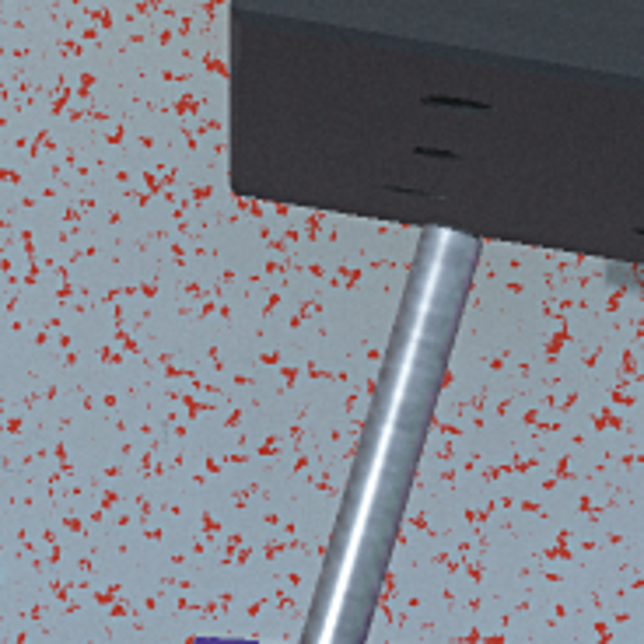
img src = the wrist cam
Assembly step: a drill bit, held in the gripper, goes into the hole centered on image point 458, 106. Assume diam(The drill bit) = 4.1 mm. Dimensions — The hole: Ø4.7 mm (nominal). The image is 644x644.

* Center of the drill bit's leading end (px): (454, 229)
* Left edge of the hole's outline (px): (424, 100)
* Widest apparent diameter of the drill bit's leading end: 51 px
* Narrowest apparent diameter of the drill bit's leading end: 8 px
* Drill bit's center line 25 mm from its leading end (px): (345, 599)
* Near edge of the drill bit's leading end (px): (455, 225)
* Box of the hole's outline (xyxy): [424, 97, 492, 114]
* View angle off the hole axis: 79°
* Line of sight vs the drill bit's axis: 81°

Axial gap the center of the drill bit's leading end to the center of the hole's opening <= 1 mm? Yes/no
No
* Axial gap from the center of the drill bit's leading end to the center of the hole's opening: 10 mm
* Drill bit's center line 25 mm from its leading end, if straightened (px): (391, 610)
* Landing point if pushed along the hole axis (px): (478, 82)

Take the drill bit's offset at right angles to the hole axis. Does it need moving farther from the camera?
Yes.

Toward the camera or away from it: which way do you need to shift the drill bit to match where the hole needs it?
Away

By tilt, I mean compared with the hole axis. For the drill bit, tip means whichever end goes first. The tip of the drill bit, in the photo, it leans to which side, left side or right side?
right

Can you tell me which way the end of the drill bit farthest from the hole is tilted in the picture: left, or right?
Left
